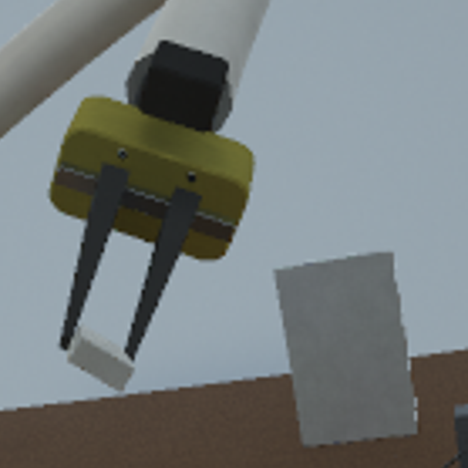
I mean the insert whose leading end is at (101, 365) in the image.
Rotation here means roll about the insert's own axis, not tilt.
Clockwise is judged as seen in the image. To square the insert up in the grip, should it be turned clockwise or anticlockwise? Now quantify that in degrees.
11.9 degrees anticlockwise

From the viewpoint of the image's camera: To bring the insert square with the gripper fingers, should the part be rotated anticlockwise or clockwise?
anticlockwise

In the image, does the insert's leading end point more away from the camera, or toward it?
toward

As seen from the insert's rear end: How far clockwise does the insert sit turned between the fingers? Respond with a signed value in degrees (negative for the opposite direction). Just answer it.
-11.9
